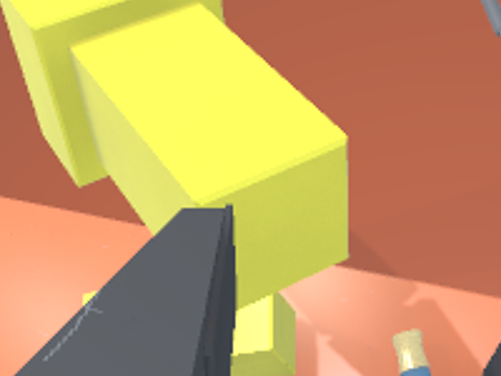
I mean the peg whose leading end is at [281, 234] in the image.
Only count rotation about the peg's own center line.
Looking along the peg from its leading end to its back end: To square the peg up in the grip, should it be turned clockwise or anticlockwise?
Anticlockwise

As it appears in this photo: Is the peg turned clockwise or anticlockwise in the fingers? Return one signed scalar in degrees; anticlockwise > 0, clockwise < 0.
-19

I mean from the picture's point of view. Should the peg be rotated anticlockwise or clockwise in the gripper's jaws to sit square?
Anticlockwise
